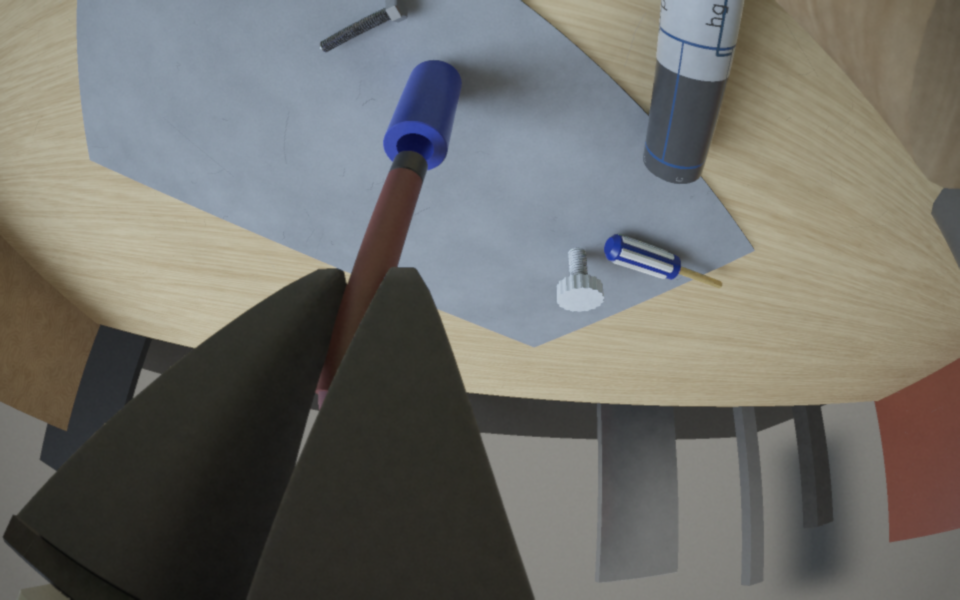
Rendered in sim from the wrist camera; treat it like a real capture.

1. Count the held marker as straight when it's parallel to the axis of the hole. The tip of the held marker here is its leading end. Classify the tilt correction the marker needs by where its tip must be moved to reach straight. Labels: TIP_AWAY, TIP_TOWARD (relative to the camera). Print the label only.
TIP_AWAY
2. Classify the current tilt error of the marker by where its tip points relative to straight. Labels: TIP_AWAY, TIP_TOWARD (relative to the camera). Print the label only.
TIP_TOWARD
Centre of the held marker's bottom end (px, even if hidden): [411, 162]
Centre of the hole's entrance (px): [414, 148]
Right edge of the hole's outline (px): [433, 153]
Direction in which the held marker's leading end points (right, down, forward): [0.13, -0.87, 0.48]
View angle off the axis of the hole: 40.2°
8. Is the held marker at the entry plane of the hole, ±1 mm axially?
No
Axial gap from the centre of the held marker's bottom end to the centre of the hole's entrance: 6.9 mm
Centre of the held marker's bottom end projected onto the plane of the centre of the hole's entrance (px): [415, 149]
